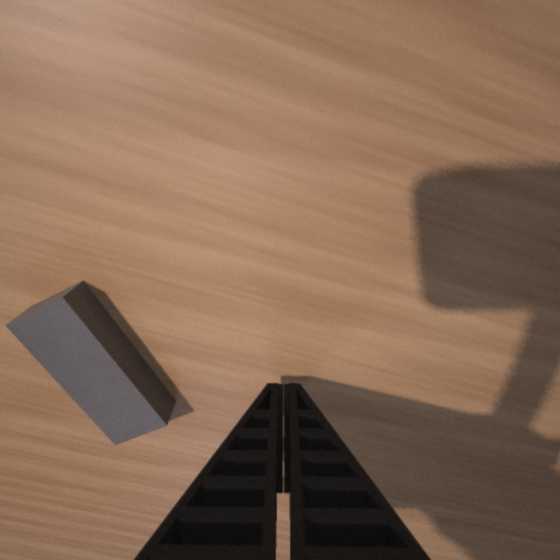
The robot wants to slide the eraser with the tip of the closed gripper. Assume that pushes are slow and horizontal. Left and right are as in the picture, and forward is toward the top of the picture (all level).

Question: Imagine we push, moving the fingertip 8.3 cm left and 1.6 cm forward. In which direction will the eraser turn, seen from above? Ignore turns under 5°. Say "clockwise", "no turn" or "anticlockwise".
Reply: clockwise
